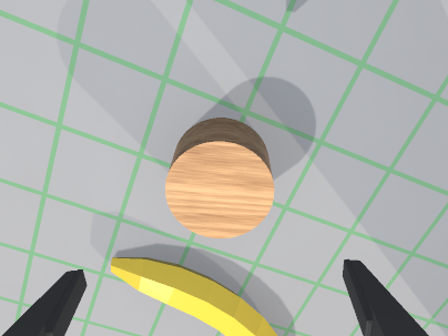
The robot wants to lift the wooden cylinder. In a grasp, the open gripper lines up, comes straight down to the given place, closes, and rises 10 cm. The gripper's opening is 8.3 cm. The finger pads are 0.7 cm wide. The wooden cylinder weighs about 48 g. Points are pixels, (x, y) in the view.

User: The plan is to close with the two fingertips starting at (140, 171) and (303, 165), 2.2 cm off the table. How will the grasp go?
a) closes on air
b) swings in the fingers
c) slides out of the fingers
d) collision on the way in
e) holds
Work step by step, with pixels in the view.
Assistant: Way in: clear.
The fingers overlap it by 1.3 cm from their tips.
Width at the pads: 5.2 cm
Once gripped, the pads press on it about 10° from head-on.
Weight: about 48 g
Center of mass: (220, 177), 0.7 cm horizontally from the middle of where it's gripped
The pads can hold that.
Answer: e
